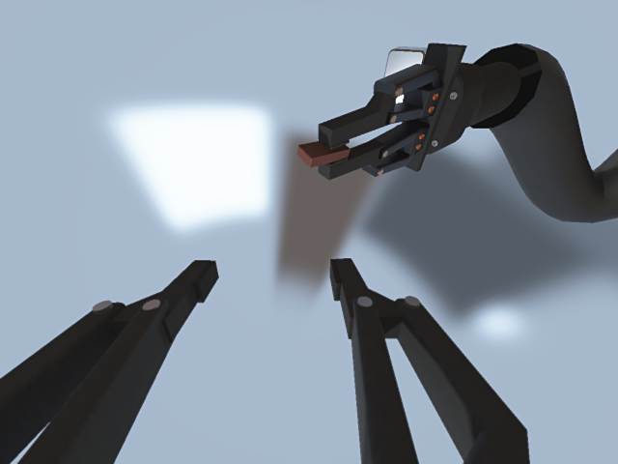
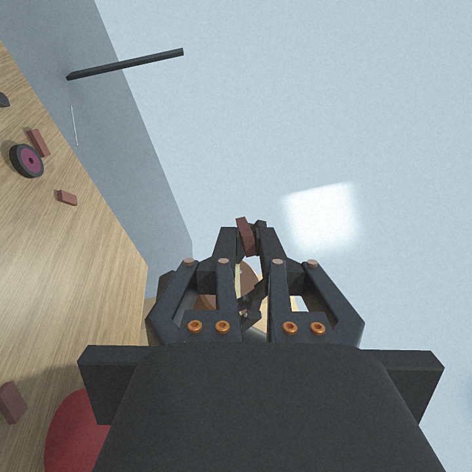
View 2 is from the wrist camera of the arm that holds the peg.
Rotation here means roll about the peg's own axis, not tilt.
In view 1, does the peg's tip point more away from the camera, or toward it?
toward

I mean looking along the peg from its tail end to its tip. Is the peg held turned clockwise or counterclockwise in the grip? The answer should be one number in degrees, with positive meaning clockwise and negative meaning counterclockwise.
-12

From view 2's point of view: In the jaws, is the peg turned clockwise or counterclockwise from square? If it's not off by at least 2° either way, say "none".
counterclockwise

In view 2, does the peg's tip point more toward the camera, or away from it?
away

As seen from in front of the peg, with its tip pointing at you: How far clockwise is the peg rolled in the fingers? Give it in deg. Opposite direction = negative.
12
